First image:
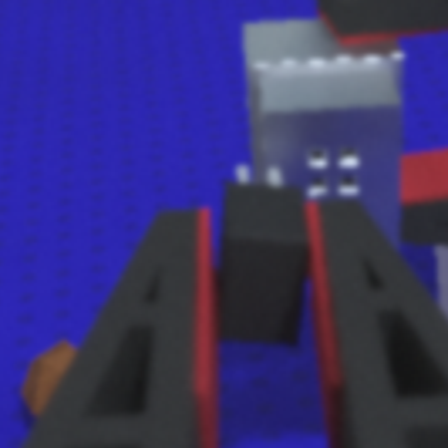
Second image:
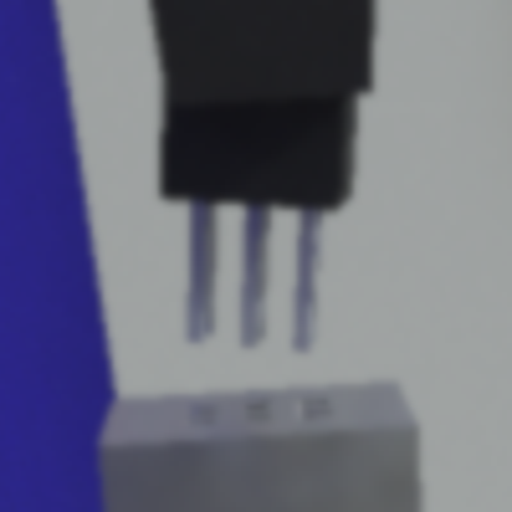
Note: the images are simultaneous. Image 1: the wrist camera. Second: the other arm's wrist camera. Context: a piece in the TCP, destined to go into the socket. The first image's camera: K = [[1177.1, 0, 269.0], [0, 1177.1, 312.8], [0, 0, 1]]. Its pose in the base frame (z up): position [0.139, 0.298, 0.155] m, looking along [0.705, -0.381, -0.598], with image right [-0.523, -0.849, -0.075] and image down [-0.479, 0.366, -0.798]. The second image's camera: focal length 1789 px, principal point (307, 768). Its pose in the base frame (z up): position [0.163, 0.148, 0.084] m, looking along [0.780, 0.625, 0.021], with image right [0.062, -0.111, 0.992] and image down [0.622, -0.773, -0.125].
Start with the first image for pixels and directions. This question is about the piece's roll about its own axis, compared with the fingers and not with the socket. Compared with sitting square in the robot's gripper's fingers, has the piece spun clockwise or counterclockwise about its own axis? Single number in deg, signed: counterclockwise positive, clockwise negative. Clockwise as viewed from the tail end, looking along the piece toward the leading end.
-9

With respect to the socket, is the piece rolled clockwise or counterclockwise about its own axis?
Clockwise

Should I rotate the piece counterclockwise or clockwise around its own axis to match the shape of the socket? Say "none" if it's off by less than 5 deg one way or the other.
Counterclockwise

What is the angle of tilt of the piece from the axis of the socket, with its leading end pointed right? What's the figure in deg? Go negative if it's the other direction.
-2

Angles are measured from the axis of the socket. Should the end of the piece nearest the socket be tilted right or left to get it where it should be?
right

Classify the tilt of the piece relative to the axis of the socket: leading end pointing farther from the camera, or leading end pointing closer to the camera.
Farther

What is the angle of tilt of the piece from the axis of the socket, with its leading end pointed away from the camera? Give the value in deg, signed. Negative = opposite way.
6
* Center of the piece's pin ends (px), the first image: (254, 201)
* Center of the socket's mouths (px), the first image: (333, 184)
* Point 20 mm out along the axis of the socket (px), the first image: (349, 277)
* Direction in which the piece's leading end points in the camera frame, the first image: [-0.05, -0.46, 0.89]
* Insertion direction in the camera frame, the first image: [-0.04, -0.55, 0.83]
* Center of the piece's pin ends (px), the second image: (252, 342)
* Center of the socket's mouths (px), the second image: (257, 411)
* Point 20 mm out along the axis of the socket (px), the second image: (235, 67)
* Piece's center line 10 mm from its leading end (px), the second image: (259, 185)
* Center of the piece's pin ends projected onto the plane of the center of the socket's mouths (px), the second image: (255, 385)
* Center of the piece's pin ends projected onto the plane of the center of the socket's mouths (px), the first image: (253, 189)

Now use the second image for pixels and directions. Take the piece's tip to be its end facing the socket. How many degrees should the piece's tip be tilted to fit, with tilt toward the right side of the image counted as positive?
6°
